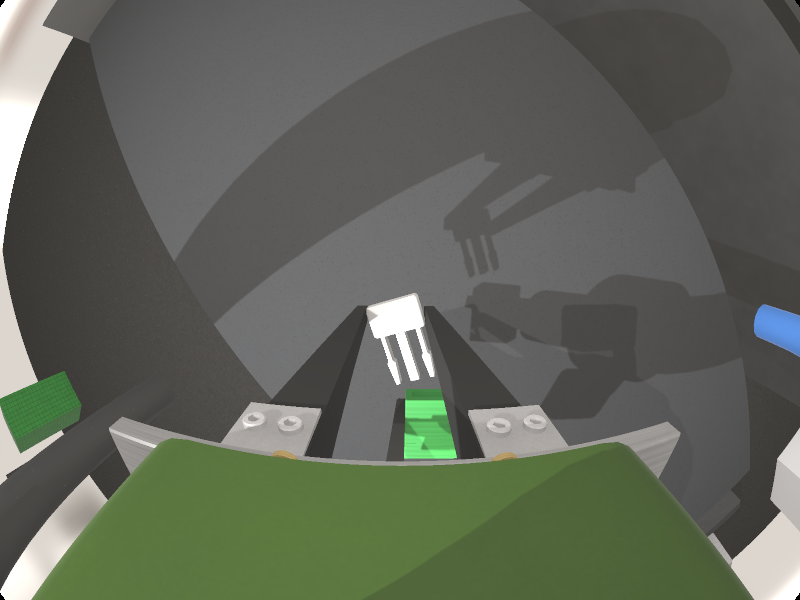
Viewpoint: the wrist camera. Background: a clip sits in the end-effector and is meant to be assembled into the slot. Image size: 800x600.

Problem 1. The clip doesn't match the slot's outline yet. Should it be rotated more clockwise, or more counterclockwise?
It should be rotated more counterclockwise.
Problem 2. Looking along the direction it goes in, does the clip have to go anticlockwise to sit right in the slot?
Yes
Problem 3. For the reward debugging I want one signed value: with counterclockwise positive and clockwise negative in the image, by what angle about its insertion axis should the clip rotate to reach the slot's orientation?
7°
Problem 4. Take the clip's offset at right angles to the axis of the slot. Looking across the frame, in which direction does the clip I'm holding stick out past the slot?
To the left.
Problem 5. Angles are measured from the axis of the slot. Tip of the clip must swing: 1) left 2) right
1
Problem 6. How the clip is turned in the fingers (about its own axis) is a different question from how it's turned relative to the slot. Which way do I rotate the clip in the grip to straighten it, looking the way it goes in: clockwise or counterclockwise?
counterclockwise
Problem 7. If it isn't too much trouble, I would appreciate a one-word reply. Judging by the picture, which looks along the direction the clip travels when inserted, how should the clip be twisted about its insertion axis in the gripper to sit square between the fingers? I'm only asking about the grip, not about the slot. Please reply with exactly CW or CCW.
CCW
